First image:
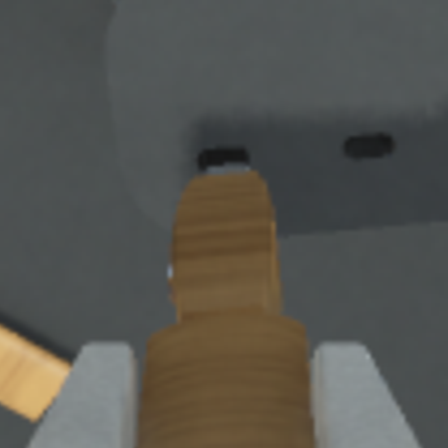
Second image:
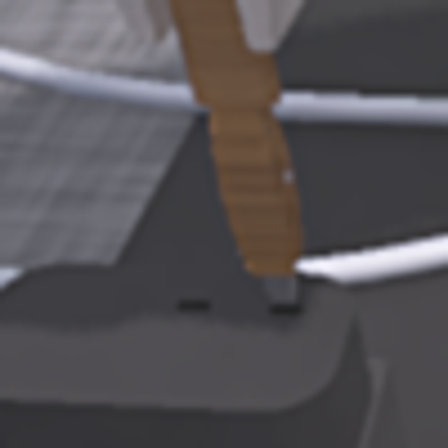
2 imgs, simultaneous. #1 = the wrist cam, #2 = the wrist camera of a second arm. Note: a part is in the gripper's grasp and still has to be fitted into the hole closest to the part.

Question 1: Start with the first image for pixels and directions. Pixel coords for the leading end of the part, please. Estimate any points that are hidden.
(227, 173)
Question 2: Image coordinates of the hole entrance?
(223, 160)
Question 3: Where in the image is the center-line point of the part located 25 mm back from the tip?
(226, 269)
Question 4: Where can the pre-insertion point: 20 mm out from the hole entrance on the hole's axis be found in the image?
(222, 226)
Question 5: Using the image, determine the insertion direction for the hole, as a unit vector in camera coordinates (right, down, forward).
[0.00, -0.33, 0.94]
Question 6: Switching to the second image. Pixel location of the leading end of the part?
(284, 298)
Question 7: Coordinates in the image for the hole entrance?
(286, 309)
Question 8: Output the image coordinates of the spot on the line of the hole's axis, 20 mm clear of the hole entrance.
(261, 215)
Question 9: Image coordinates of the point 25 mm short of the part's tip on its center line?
(255, 175)
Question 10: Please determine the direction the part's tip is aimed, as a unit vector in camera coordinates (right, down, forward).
[0.07, 0.70, 0.71]
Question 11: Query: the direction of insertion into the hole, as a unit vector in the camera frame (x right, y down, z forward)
[0.08, 0.67, 0.74]
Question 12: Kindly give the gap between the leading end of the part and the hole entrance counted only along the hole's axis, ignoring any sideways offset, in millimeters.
1
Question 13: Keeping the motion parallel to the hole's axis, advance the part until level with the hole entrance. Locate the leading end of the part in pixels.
(286, 304)
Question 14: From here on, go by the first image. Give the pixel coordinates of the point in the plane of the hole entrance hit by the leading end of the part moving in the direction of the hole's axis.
(227, 169)
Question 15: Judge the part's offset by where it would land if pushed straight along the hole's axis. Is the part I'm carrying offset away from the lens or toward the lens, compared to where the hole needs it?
It's offset away from the lens.
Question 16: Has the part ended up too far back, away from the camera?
Yes
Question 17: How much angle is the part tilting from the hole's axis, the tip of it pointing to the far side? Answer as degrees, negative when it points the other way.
-2
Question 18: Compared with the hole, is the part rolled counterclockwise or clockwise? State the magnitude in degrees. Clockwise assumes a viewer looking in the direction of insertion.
1° counterclockwise
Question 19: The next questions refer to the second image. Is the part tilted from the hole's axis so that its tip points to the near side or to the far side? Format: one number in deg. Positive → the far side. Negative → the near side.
-2
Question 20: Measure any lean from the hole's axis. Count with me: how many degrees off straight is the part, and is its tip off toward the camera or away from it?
2 degrees, toward the camera.
